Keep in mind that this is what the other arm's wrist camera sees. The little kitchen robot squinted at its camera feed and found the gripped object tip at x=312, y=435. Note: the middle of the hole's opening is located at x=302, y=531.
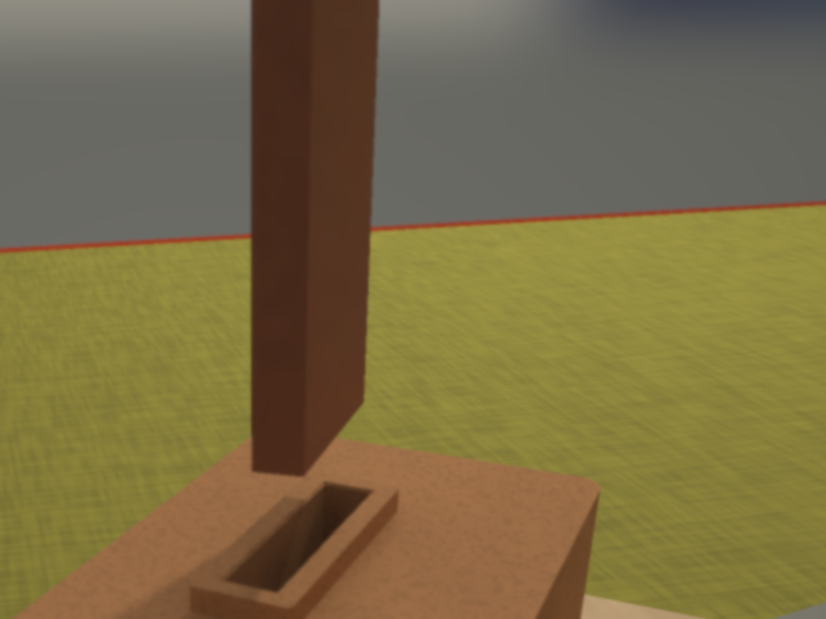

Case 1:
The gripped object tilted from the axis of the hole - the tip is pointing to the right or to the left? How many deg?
right, 0.5 deg
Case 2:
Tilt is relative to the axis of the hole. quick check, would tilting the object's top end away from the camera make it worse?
yes
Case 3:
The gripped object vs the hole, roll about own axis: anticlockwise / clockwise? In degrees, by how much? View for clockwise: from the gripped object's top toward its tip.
anticlockwise, 7.5 deg
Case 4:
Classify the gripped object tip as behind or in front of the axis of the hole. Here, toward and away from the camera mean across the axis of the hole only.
behind
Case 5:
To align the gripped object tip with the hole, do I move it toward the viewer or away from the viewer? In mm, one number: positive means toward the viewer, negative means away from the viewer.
5.0
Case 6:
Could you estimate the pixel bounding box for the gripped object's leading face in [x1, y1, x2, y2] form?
[251, 400, 364, 477]
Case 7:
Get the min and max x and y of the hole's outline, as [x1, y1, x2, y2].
[223, 482, 371, 590]
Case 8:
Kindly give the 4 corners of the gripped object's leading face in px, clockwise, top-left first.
x=319, y=400, x=364, y=403, x=304, y=477, x=251, y=472
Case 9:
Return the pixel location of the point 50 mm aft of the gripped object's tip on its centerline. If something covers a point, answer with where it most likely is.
x=321, y=22
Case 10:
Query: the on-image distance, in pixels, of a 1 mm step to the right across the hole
7.5
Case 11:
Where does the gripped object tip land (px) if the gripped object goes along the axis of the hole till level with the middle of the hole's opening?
x=310, y=516
